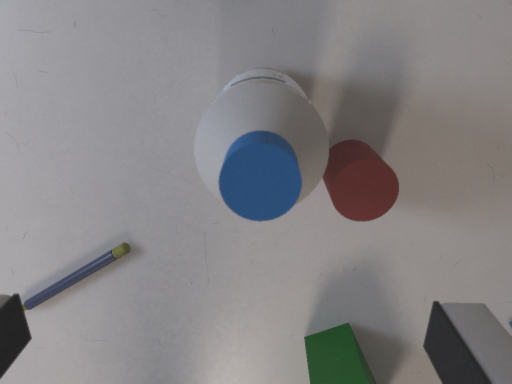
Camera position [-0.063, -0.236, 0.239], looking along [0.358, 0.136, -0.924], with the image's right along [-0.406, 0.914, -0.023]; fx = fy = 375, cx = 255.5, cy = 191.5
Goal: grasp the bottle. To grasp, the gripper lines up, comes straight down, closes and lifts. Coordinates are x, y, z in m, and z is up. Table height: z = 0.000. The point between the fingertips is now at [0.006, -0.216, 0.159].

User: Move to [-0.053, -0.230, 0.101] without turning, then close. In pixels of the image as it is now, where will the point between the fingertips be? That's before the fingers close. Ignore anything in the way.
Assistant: [268, 69]

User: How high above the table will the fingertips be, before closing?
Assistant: 0.101 m

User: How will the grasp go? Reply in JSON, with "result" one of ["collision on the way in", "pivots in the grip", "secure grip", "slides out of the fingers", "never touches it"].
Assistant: {"result": "never touches it"}
